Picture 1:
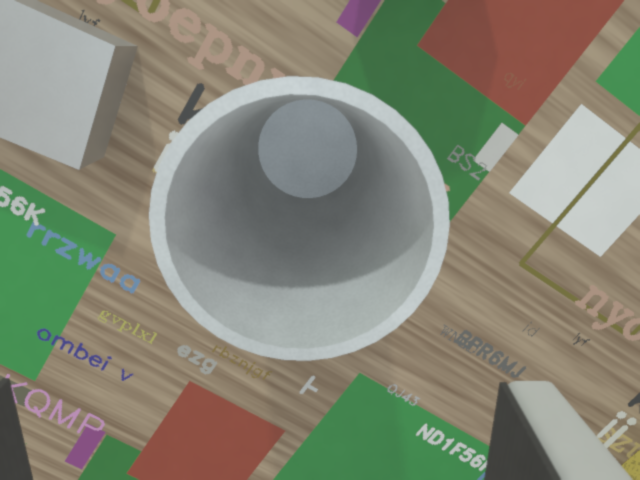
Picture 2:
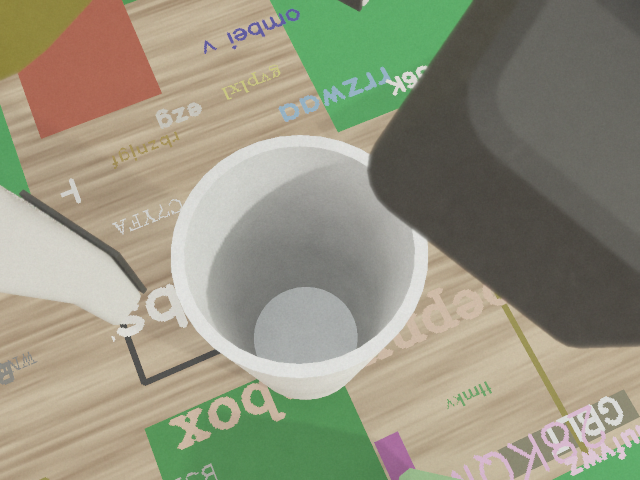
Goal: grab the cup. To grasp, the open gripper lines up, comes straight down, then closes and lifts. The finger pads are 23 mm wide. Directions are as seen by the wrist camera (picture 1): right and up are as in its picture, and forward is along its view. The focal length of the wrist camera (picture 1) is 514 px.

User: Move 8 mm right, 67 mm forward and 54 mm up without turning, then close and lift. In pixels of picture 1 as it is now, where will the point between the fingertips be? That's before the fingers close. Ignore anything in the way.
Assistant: [310, 177]

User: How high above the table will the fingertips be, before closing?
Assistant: 60 mm

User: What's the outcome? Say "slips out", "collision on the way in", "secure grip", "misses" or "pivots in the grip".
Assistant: secure grip
